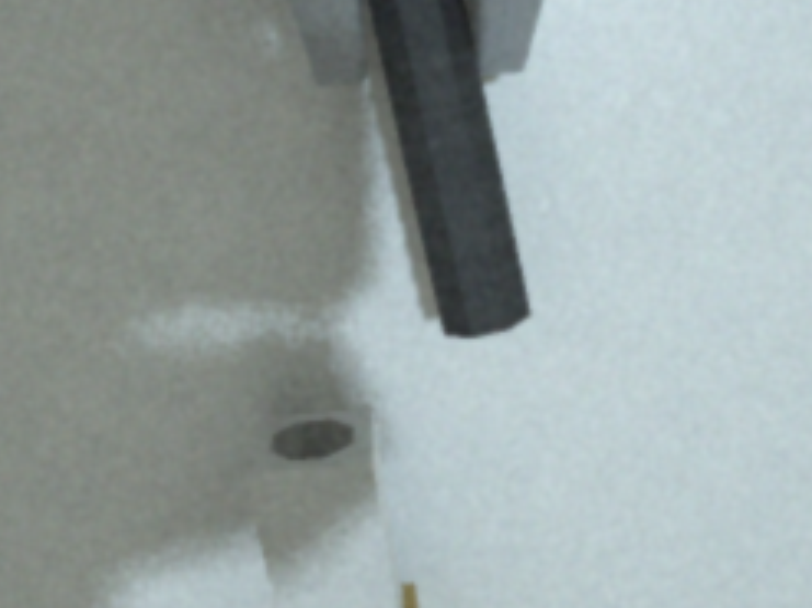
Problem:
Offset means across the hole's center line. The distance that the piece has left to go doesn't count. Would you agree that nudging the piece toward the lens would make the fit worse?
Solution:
Yes
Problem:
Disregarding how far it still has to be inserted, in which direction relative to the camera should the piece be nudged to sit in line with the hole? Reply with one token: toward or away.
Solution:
away
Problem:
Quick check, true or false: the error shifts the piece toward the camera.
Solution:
True
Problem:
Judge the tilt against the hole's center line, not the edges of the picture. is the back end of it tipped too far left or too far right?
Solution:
left
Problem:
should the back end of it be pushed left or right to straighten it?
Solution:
right
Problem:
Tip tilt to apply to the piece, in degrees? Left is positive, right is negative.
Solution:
+6°
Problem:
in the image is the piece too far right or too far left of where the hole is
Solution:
too far right
